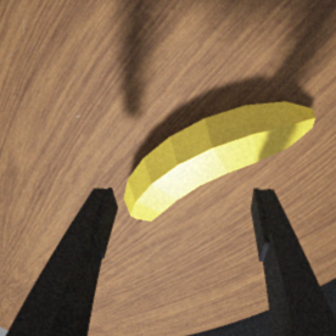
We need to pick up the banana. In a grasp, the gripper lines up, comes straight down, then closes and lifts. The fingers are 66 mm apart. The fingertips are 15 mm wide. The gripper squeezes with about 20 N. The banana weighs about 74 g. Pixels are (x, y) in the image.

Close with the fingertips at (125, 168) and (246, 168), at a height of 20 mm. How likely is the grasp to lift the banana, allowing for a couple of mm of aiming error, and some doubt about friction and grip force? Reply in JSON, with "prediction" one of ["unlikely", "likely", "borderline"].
{"prediction": "unlikely"}
